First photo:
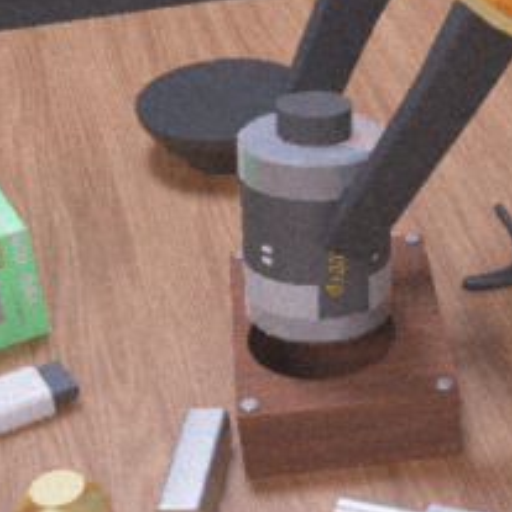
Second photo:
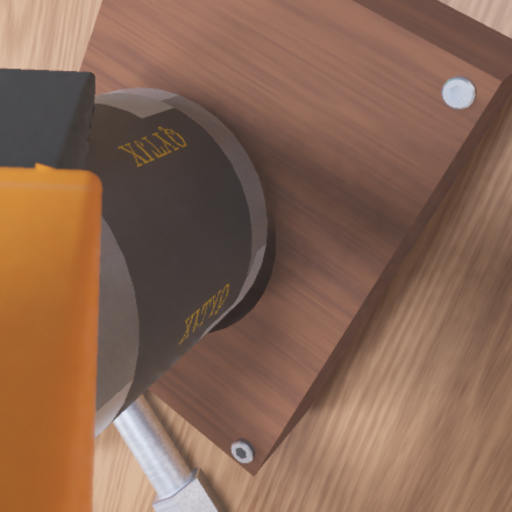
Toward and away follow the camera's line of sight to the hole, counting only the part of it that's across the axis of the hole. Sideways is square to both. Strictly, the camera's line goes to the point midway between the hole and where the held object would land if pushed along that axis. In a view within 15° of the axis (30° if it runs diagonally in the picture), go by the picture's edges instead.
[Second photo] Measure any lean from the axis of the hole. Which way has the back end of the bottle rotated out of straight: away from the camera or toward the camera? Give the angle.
Toward the camera, 9°
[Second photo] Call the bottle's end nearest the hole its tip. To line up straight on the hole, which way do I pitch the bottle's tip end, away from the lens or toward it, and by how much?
Toward the lens, 9°
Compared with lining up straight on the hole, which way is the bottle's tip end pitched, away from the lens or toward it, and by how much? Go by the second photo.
Away from the lens, 9°
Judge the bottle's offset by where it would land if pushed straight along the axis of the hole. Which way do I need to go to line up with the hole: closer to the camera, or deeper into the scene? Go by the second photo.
Deeper into the scene.
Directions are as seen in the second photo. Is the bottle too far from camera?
No
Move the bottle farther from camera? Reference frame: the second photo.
Yes
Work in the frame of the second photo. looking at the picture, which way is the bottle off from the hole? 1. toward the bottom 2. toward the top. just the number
2
